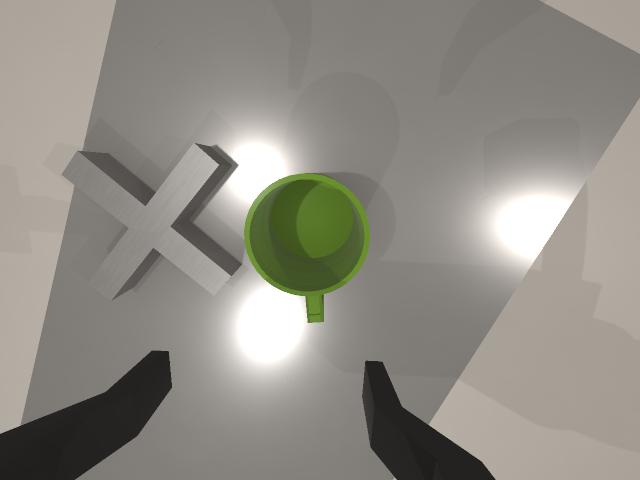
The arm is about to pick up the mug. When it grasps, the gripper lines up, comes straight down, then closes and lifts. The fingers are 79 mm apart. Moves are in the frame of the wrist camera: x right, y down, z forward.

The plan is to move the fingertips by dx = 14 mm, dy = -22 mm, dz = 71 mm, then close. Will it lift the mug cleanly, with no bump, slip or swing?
No.

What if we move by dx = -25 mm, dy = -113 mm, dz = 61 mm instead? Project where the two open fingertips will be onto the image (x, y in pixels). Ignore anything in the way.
(181, 144) and (308, 149)

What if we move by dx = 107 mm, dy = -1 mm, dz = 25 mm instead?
(412, 344) and (572, 351)

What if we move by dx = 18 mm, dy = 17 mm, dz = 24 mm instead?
(232, 382) and (392, 390)

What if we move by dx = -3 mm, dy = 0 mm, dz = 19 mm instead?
(184, 351) and (350, 359)

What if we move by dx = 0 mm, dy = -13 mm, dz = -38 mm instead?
(99, 386) and (384, 400)

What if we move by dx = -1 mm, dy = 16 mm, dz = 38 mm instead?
(205, 367) and (350, 374)

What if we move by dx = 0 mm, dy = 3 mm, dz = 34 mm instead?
(203, 346) and (353, 354)
